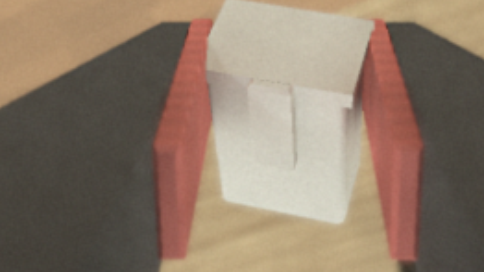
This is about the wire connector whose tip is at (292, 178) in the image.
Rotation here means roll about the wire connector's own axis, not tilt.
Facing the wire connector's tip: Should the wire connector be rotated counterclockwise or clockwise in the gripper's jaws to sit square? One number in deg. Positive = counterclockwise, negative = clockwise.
-15
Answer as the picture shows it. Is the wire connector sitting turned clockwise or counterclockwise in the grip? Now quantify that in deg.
15° clockwise
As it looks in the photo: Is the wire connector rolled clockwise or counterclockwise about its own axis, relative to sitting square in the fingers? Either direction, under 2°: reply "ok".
clockwise
